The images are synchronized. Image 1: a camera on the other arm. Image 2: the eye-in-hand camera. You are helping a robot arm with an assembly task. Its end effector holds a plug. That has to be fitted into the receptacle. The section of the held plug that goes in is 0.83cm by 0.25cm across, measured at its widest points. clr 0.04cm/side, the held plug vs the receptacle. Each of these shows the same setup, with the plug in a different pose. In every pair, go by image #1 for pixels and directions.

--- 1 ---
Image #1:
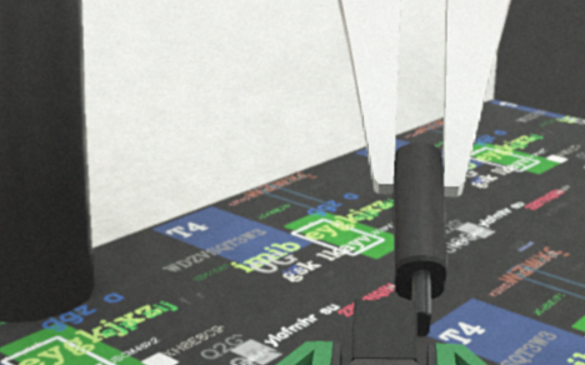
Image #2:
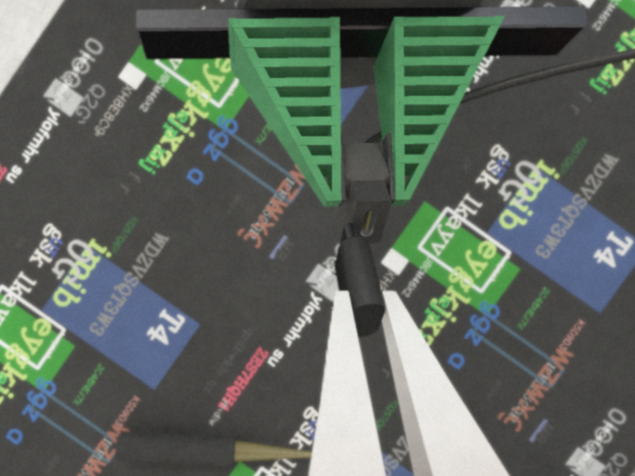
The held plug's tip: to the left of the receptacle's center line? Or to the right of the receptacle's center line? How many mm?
5 mm right
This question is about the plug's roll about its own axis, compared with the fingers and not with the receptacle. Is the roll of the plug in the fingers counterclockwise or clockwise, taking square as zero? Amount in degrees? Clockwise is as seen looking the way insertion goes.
0 deg
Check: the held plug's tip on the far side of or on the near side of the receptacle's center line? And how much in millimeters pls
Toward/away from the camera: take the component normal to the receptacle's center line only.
3 mm to the far side
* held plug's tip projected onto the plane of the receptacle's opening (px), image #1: (421, 328)

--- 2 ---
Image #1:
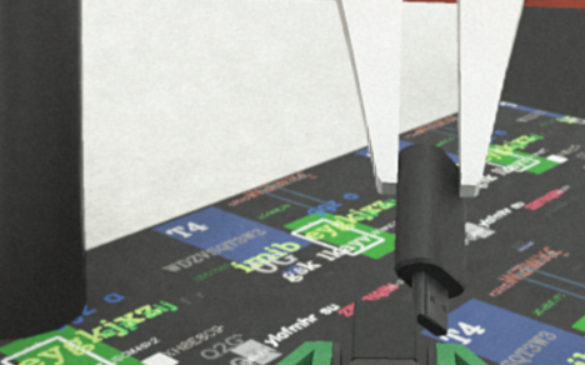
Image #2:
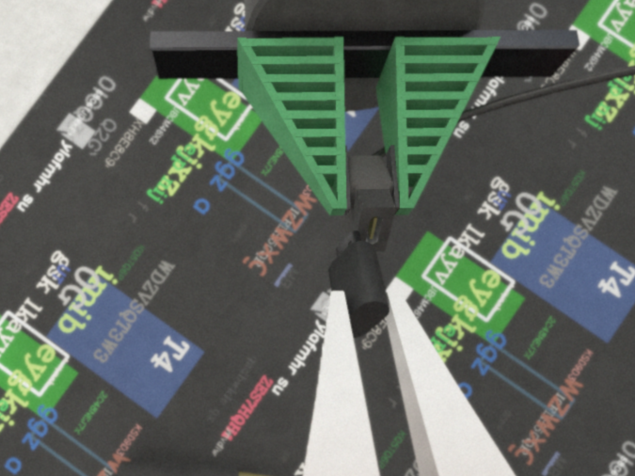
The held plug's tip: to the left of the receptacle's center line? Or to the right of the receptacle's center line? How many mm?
6 mm right
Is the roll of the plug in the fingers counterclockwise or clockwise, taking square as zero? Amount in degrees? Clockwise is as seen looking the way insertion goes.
30 deg clockwise
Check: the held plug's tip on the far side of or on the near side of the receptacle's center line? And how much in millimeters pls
3 mm to the far side
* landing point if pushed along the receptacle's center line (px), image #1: (430, 328)

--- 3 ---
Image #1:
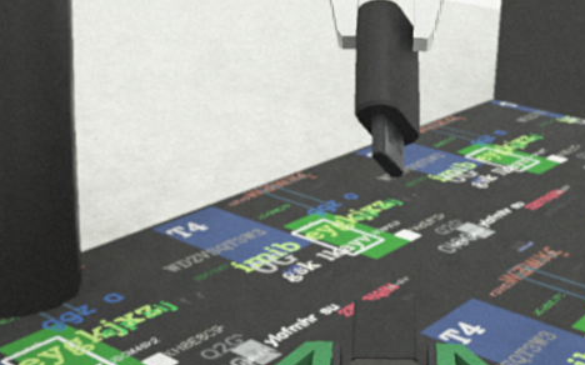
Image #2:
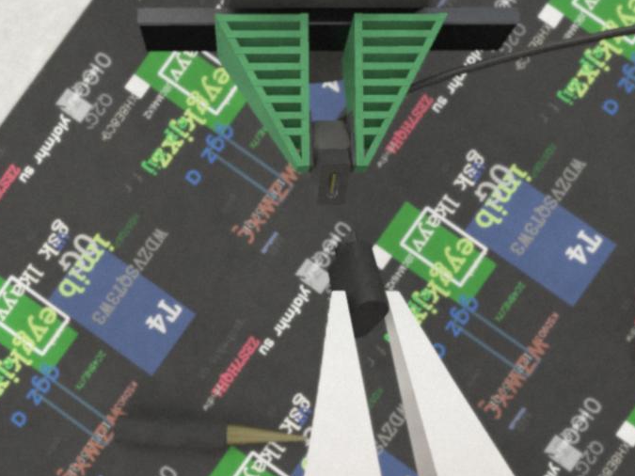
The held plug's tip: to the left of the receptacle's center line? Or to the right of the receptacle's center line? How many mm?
0 mm
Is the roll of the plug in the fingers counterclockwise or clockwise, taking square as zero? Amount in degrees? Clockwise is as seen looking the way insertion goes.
25 deg clockwise
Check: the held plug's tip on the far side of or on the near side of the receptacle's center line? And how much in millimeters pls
0 mm
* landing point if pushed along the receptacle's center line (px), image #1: (384, 320)

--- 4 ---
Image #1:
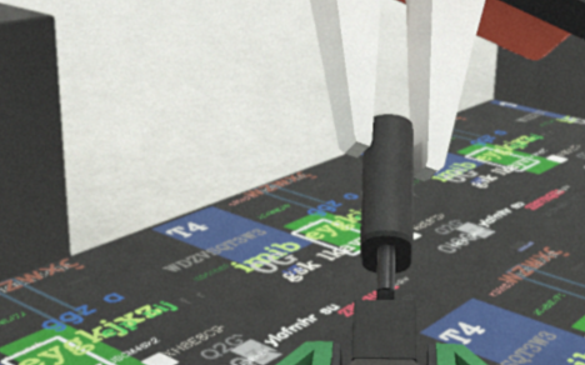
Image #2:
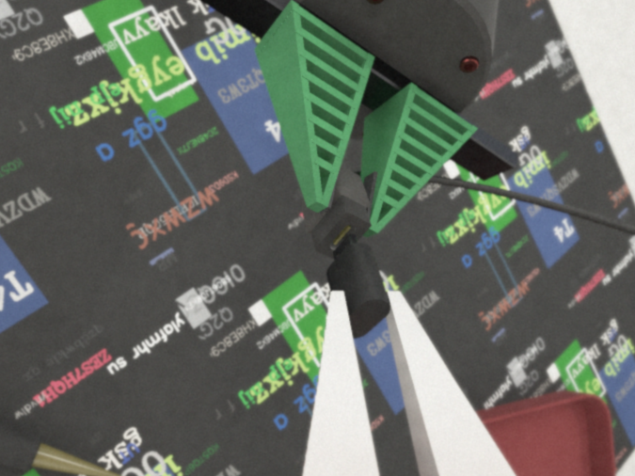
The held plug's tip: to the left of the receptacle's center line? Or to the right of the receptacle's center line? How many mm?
0 mm
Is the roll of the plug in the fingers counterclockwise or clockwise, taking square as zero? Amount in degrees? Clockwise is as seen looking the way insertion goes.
31 deg clockwise
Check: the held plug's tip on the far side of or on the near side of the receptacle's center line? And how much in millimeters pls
0 mm
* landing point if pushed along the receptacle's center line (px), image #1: (385, 320)

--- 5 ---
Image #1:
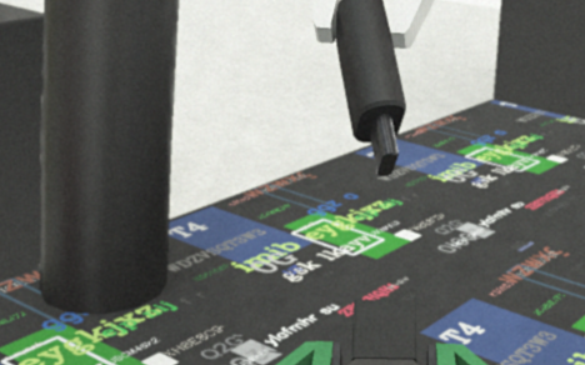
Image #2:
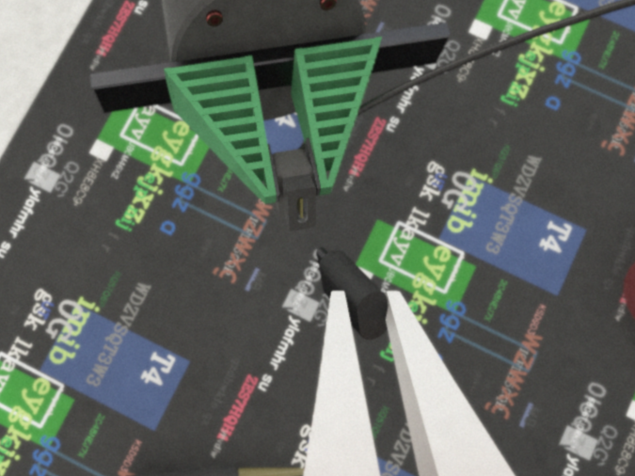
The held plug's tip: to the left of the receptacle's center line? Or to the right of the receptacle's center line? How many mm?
0 mm
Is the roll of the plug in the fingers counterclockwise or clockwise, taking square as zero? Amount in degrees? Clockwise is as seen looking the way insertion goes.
14 deg counterclockwise
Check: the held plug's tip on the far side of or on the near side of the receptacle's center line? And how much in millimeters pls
0 mm
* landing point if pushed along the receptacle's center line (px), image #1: (385, 319)

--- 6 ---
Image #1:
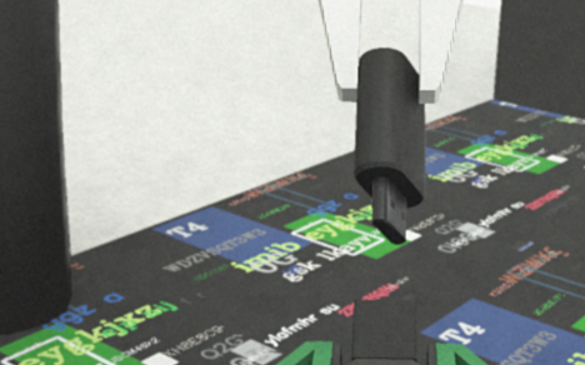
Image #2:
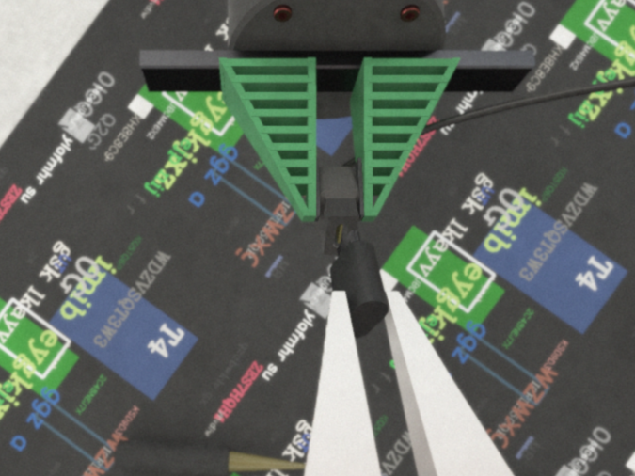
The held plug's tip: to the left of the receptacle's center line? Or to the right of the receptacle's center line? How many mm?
0 mm
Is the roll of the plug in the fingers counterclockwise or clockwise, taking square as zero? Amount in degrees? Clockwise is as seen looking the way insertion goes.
24 deg clockwise
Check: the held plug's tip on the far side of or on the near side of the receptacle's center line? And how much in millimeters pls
7 mm to the near side
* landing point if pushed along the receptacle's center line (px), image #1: (387, 300)
